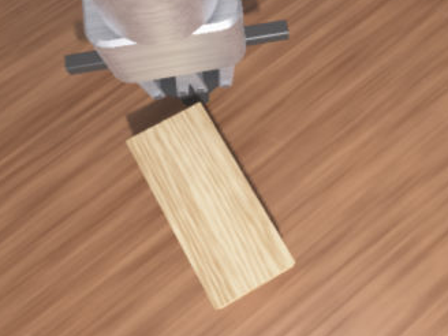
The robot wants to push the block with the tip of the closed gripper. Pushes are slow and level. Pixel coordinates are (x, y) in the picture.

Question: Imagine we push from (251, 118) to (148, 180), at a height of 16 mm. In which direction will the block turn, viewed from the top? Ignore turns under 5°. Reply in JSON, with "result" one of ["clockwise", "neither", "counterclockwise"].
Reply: {"result": "counterclockwise"}
